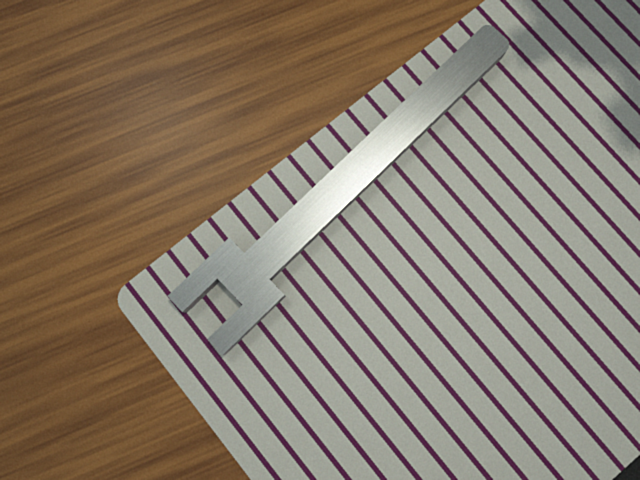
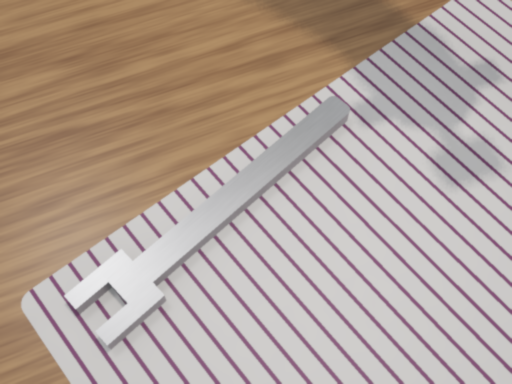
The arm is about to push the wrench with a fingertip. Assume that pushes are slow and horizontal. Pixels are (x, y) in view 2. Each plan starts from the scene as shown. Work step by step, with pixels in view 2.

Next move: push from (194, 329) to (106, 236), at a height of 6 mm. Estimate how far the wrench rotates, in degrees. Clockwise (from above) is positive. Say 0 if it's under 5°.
Center of mass: (214, 214)
Looking along the push, its line passes 67 mm left of the center of mass.
Pushing on the left turns it clockwise.
Answer: 29

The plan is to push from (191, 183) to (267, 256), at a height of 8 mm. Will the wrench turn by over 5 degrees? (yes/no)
Center of mass: (214, 214)
Looking along the push, its line passes 5 mm left of the center of mass.
Pushing on the left turns it clockwise.
Answer: yes
